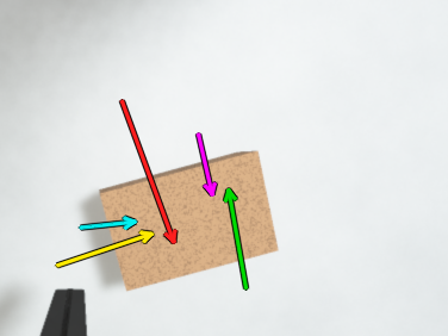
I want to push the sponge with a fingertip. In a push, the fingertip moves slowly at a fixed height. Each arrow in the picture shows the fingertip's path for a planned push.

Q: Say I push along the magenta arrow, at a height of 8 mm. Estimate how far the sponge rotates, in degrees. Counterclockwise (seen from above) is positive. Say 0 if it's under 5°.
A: -26
